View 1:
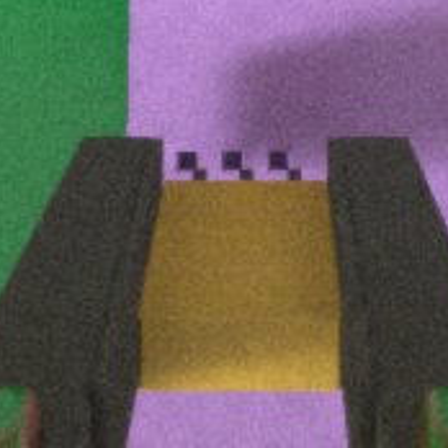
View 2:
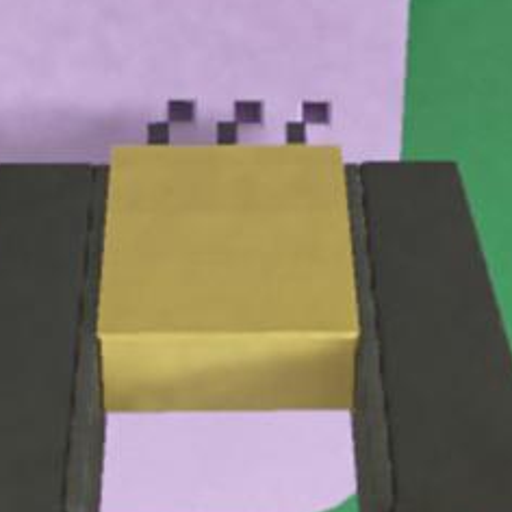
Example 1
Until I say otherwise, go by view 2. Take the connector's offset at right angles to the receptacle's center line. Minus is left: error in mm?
-1.5 mm
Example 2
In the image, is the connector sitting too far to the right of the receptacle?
No
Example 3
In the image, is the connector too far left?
Yes
